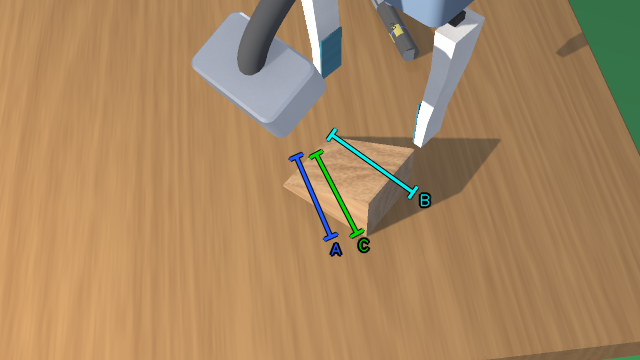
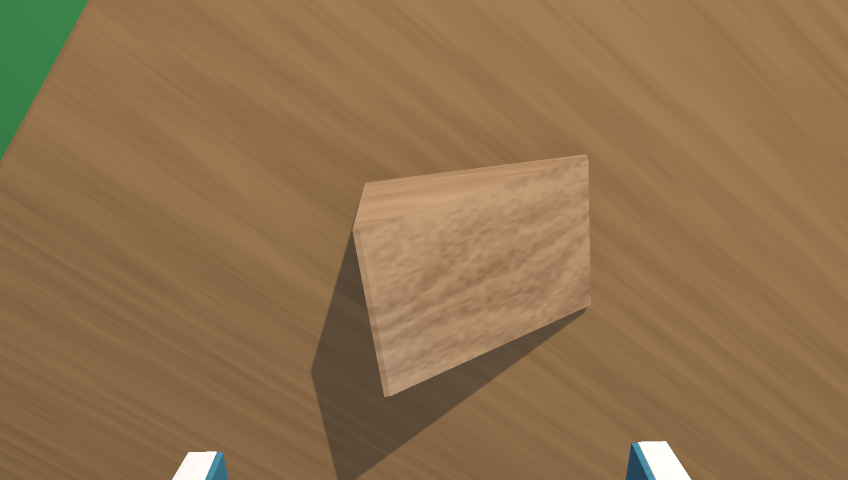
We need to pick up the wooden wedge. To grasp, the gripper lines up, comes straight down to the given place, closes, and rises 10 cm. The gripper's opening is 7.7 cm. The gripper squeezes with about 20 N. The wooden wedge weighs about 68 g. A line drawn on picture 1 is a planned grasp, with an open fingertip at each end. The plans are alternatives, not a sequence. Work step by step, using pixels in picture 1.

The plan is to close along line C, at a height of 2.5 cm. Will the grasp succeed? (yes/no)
Open fingertips: (316, 154) and (356, 233)
Way in: clear.
The fingers overlap it by 1.8 cm from their tips.
They meet a corner or a slope.
That's too steep for friction to hold.
Answer: no

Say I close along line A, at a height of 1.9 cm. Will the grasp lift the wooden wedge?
Open fingertips: (296, 156) and (330, 236)
Way in: clear.
The fingers overlap it by 0.7 cm from their tips.
They meet a corner or a slope.
That's too steep for friction to hold.
Answer: No
